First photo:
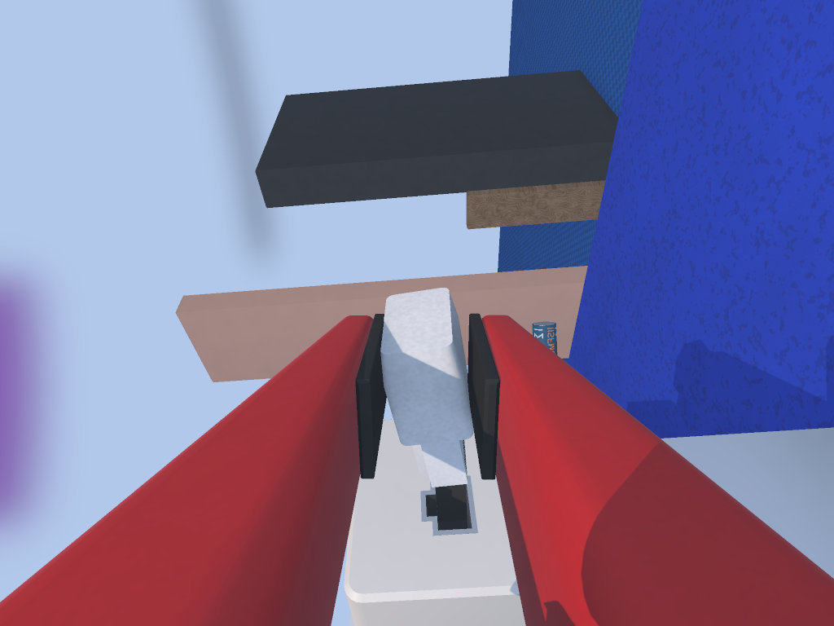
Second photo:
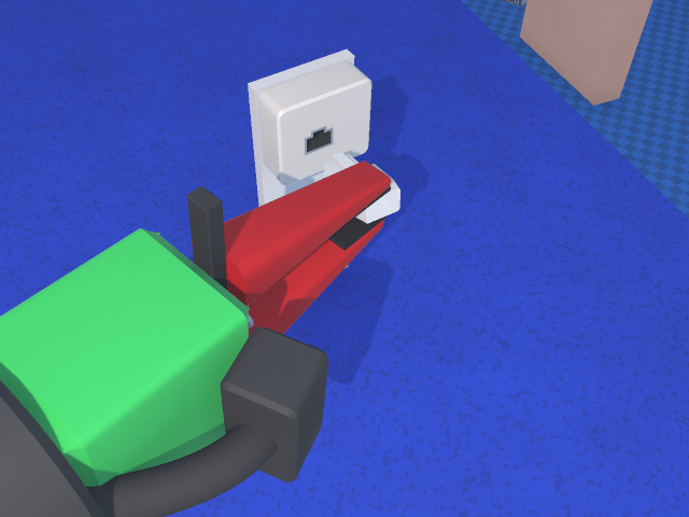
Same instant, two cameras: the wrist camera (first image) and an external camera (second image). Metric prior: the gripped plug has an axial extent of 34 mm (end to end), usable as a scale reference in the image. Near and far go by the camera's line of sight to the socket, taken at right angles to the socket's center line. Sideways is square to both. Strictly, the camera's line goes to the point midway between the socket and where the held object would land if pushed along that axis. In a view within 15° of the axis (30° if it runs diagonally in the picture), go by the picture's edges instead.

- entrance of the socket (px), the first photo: (452,504)
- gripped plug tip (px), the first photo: (448,460)
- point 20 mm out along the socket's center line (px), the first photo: (449,439)
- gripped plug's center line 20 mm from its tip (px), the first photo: (431,383)
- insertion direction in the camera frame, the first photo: [0.08, 0.83, 0.56]
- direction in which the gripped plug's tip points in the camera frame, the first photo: [0.19, 0.81, 0.55]
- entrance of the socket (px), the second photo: (318,141)
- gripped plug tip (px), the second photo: (335,164)
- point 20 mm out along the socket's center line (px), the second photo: (344,168)
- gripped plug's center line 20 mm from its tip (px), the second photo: (363,188)
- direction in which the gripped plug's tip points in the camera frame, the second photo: [-0.54, -0.55, 0.64]
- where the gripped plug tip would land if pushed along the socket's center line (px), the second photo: (314,142)
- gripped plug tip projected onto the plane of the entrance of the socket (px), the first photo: (451,513)

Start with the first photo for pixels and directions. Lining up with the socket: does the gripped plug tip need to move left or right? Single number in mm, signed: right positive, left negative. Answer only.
0.3

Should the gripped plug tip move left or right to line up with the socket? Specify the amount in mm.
0.3 mm right

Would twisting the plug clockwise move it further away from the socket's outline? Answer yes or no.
Yes

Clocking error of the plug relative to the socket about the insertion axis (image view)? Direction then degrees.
CW 2 deg

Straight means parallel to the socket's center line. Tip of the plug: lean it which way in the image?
Left

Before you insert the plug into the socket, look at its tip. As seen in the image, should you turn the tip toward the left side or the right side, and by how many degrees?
The left side, 6 degrees

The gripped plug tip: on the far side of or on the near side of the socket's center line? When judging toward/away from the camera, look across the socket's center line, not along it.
near side

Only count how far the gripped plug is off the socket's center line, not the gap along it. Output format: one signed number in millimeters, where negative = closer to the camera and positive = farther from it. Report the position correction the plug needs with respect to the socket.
2.2

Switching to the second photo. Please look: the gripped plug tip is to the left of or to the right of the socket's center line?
left

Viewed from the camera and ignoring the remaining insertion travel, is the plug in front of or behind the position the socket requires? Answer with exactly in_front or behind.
in_front
